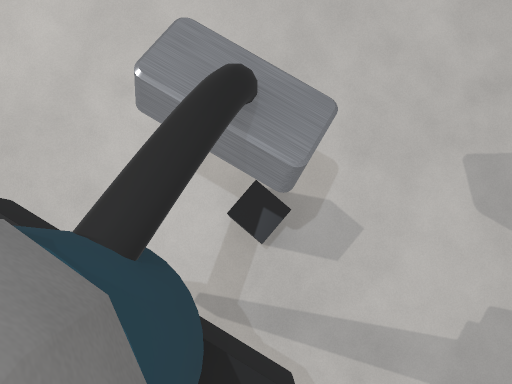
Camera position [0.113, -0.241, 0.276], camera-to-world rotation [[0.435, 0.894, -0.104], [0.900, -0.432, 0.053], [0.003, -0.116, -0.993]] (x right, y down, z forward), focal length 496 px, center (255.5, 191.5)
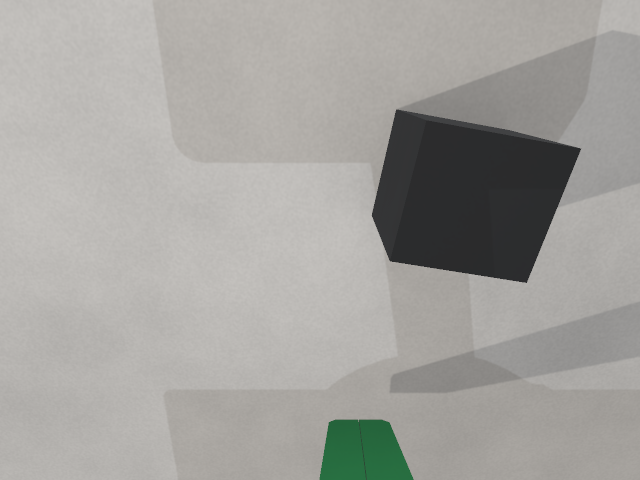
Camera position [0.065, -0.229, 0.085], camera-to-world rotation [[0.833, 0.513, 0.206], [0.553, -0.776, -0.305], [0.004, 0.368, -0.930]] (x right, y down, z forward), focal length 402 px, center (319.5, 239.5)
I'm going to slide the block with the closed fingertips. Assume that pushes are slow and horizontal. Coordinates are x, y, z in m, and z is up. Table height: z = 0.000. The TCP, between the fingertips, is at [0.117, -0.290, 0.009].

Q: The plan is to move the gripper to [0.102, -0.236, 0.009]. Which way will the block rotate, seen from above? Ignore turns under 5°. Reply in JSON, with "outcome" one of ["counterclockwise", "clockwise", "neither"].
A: {"outcome": "counterclockwise"}

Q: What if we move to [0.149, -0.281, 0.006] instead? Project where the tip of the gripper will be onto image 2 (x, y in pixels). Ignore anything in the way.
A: [474, 442]
